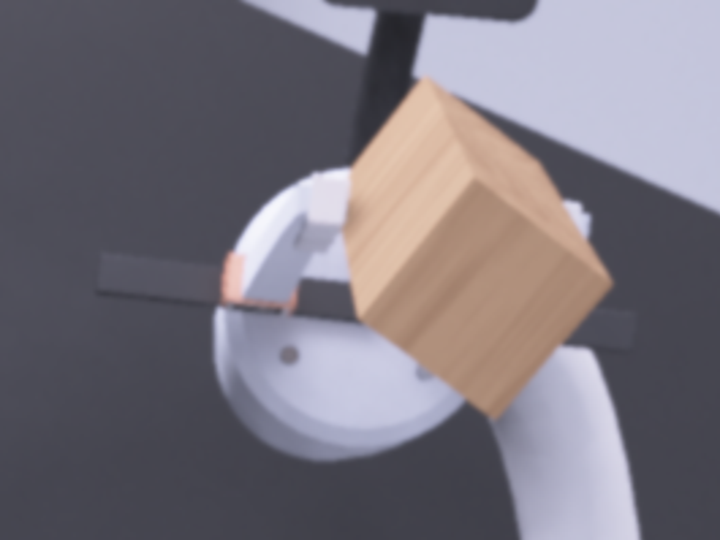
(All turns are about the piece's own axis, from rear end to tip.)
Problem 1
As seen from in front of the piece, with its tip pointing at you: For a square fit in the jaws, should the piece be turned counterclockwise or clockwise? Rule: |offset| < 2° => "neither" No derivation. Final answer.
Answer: Counterclockwise
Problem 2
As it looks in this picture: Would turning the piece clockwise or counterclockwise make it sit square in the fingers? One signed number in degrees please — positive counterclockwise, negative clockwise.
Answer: 30
